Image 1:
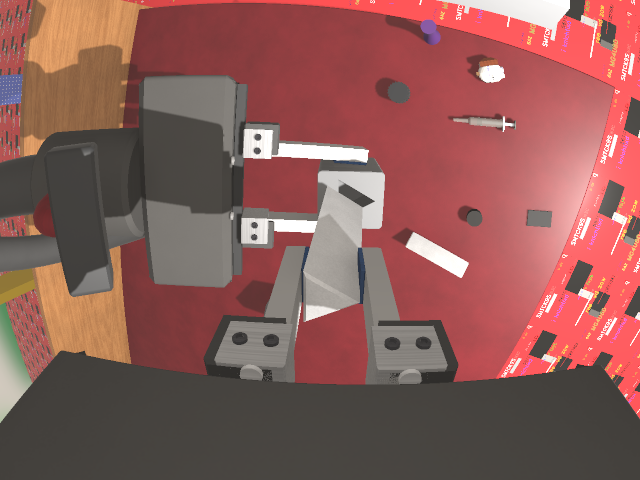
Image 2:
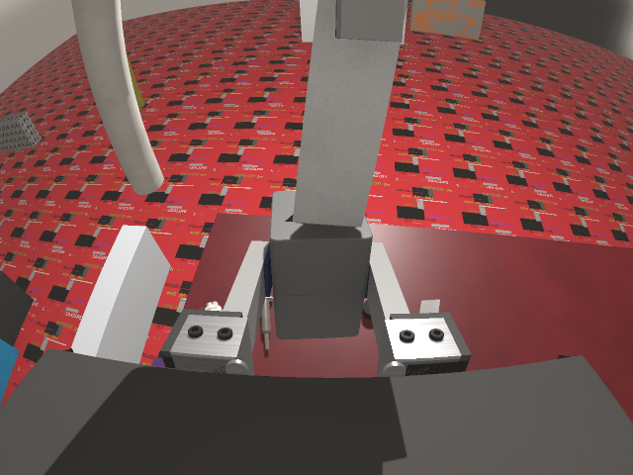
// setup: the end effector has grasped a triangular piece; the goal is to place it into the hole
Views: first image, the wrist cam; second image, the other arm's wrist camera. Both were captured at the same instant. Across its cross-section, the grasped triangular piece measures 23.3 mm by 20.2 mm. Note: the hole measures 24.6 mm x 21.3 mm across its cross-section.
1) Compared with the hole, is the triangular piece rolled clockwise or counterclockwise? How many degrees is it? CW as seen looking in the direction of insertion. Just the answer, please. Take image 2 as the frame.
1° clockwise
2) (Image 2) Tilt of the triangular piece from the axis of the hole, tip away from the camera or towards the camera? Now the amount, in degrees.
4° away
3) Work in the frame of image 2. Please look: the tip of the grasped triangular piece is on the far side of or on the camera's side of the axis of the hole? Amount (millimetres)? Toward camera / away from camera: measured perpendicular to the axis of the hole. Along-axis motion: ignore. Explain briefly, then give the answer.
Image 2: tip at [325, 216], hole at [317, 211]
Image 1: tip at [338, 204], hole at [350, 200]
Let g be the gap along the axis, d the offset away from image 2's camera, and s the offset to the right in image 2
s ≈ 2.9 mm
In image 2 it looks -1.6 mm out along the axis: 0.88 g + 0.47 d - 0.01 s = -1.6
In image 1 it looks -7.0 mm across the axis (right is positive): 0.96 d - 0.27 s = -7.0
Solving: g = 1.7 mm, d = -6.5 mm
Answer: 6.5 mm to the camera's side
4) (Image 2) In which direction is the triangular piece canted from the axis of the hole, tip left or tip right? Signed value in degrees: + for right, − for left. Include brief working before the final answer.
Tip at [325, 216]
50 mm back along its center line: [348, 72]
If it were straight, that would be at [330, 69]
The difference has a component of 17.3 px right
At about 3.41 px/mm, that's 17.3 / 3.41 = 5.1 mm
Its tail end leans asin(5.1 / 50) = 6° that way, so its tip points left
Answer: -6
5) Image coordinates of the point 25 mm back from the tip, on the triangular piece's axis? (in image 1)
[335, 223]
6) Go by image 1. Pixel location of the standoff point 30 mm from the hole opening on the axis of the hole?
[353, 218]
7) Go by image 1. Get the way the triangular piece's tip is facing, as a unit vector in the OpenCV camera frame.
[0.13, -0.48, 0.87]
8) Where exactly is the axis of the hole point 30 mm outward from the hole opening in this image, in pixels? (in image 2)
[319, 132]
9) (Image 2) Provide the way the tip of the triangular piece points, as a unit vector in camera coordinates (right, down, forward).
[-0.11, 0.80, 0.59]
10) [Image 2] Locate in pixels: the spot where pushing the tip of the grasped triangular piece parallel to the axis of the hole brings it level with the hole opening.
[325, 220]
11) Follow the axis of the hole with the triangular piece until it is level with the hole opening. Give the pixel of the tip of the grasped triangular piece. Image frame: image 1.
[338, 204]
